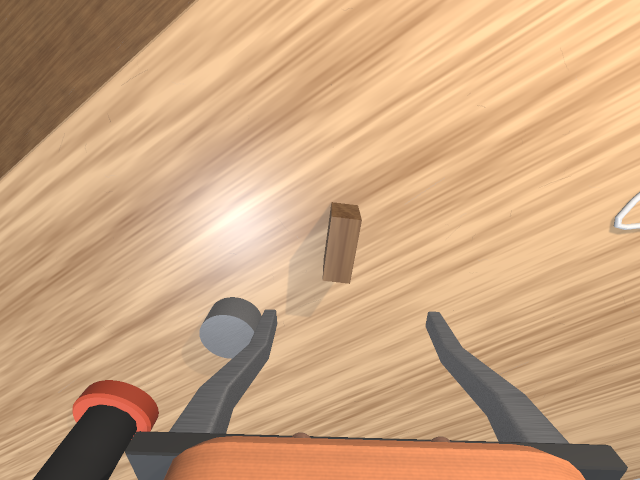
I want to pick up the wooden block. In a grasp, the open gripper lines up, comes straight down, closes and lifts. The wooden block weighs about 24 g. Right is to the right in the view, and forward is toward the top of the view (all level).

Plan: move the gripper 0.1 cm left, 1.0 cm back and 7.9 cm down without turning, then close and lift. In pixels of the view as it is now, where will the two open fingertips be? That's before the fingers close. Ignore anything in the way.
(294, 256) and (390, 257)

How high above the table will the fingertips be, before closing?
3.9 cm

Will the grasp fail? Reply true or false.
true

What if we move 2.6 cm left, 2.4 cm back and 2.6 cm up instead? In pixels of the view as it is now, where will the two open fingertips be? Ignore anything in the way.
(211, 400) and (374, 404)

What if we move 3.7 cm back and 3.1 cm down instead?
(288, 331) and (402, 333)

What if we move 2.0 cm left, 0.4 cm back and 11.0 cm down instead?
(275, 232) and (361, 232)

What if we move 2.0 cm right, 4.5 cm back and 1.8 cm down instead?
(319, 358) and (439, 360)
